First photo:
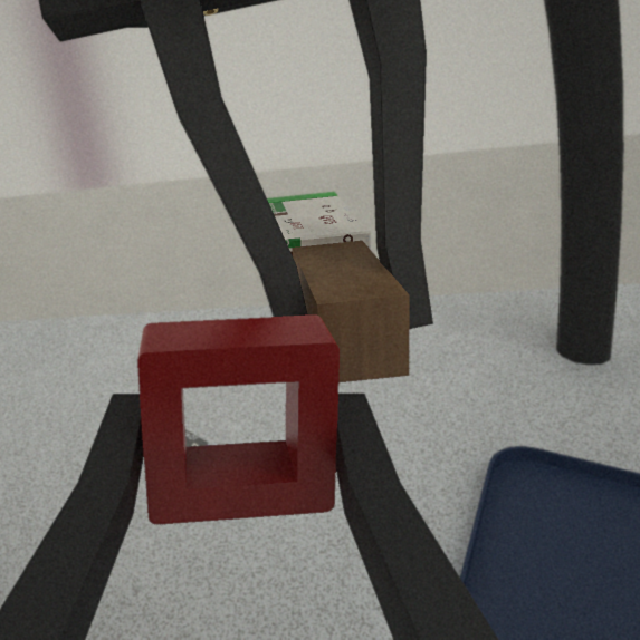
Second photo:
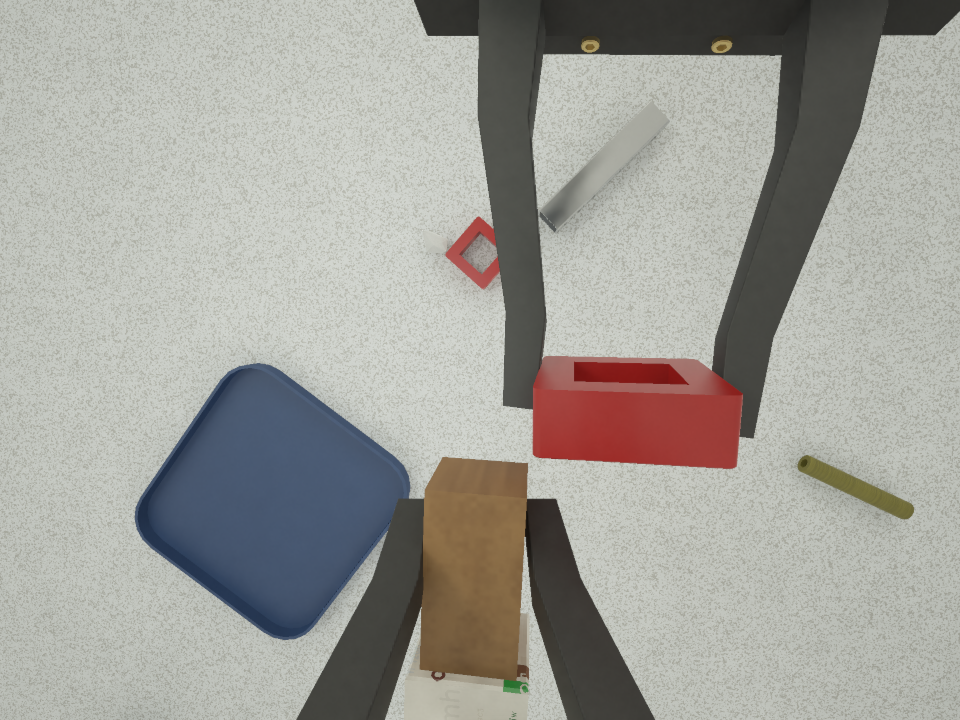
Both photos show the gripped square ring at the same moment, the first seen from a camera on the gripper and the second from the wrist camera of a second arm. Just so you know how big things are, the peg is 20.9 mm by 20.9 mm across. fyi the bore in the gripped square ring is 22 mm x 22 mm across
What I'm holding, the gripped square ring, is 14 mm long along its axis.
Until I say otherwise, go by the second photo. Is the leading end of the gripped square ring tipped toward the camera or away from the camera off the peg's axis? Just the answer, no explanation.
Away

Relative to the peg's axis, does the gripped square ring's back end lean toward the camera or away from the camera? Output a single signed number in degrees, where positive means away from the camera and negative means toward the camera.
-3

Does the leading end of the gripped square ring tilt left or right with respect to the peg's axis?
Right

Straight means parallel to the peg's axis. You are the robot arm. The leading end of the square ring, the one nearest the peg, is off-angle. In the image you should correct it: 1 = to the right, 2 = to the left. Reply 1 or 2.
2

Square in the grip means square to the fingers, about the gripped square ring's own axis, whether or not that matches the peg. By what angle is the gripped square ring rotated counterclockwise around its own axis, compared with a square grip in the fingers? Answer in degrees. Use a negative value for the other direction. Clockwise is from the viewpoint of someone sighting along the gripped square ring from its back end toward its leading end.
0

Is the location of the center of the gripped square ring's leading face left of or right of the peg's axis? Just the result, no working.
Right

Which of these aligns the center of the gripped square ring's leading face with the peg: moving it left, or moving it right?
Left

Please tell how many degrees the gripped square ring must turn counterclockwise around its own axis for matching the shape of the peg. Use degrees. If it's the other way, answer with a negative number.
5

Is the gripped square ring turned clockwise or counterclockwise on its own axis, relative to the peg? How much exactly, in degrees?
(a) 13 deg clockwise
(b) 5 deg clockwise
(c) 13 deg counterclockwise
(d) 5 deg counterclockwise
b

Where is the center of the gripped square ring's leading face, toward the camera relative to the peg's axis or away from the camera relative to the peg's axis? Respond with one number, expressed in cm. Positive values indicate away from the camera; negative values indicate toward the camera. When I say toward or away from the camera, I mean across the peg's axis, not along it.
0.64

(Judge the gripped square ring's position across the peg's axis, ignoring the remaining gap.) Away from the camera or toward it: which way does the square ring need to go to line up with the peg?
toward
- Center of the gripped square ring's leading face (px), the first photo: (235,398)
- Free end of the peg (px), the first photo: (364,340)
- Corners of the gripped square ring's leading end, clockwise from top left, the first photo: (142,322), (322,313), (319,467), (152,479)
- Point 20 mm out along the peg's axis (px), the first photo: (390,389)
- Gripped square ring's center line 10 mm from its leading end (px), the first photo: (239,425)
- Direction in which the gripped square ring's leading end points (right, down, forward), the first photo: [-0.08, -0.25, 0.96]
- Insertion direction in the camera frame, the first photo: [-0.03, -0.30, 0.95]
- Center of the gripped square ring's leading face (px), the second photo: (622,432)
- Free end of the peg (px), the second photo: (480,475)
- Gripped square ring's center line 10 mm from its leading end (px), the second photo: (624,388)
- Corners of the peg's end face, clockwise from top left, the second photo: (442,456), (528,463), (526,498), (424,489)
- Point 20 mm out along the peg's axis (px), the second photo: (484,387)
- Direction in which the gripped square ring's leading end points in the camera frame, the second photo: [0.01, 0.98, 0.18]
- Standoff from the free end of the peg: 1.08 cm
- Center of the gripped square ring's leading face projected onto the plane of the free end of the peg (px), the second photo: (618,478)
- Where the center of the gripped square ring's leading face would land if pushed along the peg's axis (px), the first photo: (233,372)
